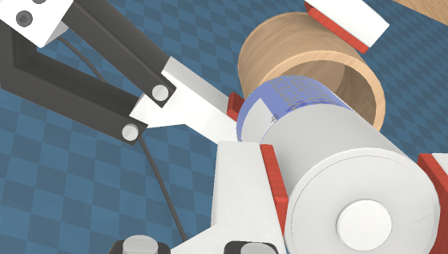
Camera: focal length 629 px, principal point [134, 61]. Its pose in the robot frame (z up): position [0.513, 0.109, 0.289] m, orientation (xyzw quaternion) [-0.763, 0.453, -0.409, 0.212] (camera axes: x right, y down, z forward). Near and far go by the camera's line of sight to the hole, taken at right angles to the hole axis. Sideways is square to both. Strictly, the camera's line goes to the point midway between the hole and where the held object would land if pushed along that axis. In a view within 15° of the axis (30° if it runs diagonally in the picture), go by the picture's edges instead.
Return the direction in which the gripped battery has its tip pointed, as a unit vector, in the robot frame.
[0.91, 0.06, -0.41]
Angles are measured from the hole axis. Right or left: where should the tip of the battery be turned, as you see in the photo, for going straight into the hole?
right
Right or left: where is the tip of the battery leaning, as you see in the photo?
left
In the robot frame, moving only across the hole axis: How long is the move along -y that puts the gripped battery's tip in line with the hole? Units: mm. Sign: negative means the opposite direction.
+5.7
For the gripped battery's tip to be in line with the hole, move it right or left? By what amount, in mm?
7.4 mm right
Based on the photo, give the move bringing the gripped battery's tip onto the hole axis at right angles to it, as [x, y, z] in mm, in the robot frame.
[1.8, -5.7, 4.8]
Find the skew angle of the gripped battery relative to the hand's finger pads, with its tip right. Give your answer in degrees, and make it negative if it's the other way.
-3
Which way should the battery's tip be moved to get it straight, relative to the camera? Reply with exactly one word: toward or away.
toward
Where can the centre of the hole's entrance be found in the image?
[317, 113]
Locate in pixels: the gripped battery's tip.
[289, 126]
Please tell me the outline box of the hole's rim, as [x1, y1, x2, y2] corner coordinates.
[260, 60, 375, 163]
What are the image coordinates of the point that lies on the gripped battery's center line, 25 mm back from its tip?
[319, 165]
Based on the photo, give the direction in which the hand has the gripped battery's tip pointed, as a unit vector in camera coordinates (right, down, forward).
[0.00, -0.22, 0.98]
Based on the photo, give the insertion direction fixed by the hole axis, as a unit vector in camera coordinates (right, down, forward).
[0.06, -0.35, 0.94]
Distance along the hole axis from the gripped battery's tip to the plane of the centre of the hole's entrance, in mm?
4.4 mm
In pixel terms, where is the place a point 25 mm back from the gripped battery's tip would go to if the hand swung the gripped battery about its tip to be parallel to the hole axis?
[310, 181]
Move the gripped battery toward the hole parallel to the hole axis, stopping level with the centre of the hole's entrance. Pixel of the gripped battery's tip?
[286, 118]
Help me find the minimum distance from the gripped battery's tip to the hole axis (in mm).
7.6
